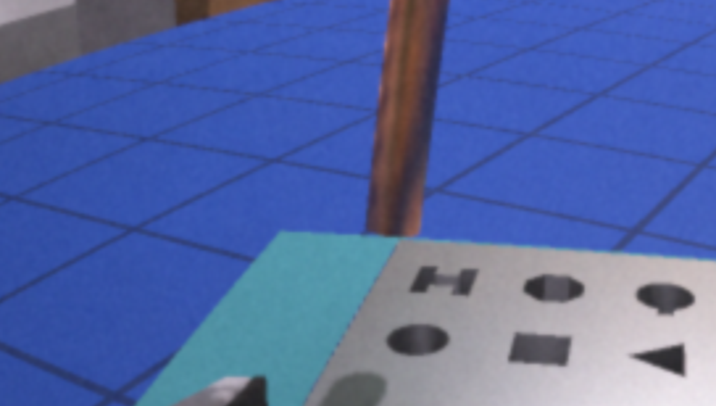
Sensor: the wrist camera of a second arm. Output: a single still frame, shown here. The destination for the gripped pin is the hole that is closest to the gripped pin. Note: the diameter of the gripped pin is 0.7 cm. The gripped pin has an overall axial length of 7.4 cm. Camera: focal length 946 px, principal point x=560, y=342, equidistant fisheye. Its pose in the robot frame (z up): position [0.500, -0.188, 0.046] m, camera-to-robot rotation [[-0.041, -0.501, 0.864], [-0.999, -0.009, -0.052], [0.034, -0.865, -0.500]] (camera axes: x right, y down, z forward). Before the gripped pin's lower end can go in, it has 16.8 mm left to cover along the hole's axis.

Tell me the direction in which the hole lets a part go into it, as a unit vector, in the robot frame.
[0.00, 0.00, -1.00]
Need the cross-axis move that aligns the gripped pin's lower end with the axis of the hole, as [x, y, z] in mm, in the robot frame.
[1.4, -2.5, 0.0]
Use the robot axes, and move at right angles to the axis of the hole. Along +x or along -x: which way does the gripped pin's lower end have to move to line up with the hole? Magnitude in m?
+x, 0.0014 m
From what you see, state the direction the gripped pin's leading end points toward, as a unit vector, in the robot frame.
[-0.11, 0.13, -0.99]
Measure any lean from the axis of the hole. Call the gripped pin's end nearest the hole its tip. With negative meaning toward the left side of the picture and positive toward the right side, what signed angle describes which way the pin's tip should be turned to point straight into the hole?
+8.2°
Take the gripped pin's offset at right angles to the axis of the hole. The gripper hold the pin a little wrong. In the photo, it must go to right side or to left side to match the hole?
Right side
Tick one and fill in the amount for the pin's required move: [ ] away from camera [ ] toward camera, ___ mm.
Away from camera, 1.1 mm
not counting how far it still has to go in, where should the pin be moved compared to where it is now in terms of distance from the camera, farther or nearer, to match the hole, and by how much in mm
farther, 1.1 mm
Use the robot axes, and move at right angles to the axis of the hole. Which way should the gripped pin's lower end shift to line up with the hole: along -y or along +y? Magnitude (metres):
-y, 0.0025 m
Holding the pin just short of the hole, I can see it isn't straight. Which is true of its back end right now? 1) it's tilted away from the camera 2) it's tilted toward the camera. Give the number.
1
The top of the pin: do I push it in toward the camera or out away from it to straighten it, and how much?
In toward the camera, 5.3 degrees
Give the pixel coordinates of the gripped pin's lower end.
x=392, y=228
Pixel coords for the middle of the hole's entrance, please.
x=417, y=339
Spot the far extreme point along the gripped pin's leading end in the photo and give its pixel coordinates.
x=392, y=220
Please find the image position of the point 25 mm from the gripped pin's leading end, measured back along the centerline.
x=415, y=31
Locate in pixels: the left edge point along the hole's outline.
x=386, y=341
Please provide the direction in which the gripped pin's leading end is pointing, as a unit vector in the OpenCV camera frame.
[-0.16, 0.91, 0.39]
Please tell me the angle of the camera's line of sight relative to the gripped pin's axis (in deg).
72.3°
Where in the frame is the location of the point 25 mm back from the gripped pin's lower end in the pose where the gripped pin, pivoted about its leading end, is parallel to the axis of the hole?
x=385, y=33
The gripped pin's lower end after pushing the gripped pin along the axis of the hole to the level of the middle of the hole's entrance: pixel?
x=398, y=344
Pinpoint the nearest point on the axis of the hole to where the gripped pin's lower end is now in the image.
x=413, y=224
